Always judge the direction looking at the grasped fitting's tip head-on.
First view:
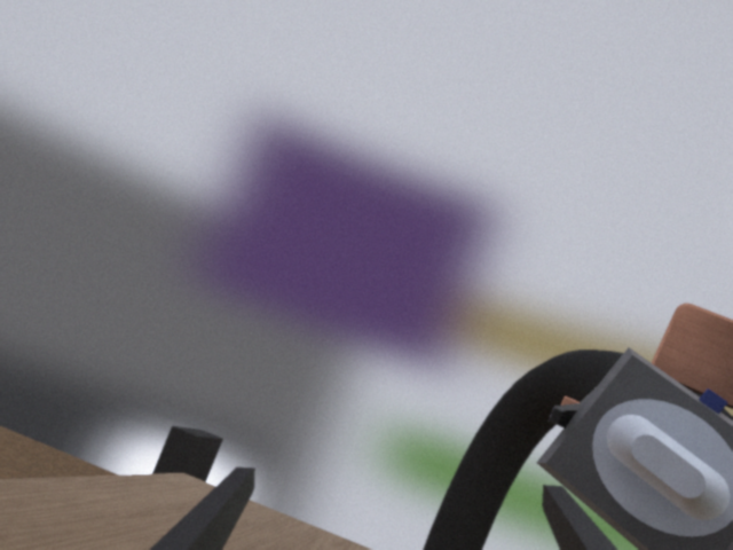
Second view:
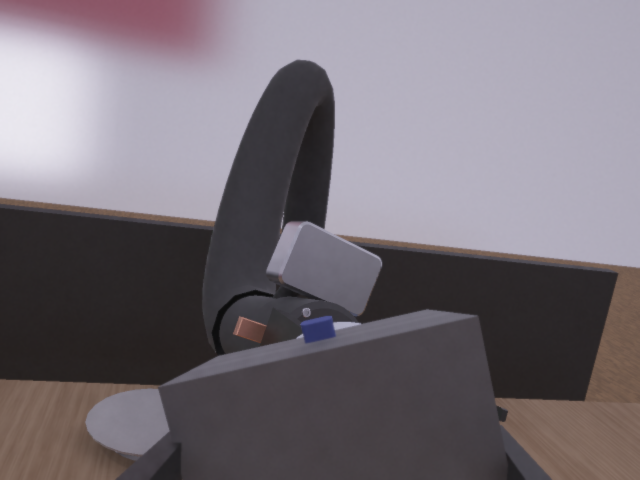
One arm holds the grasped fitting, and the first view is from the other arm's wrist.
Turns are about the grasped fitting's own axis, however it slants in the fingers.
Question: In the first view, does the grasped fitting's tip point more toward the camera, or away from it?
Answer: toward

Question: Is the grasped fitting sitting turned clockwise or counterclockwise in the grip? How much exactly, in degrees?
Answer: clockwise, 15°
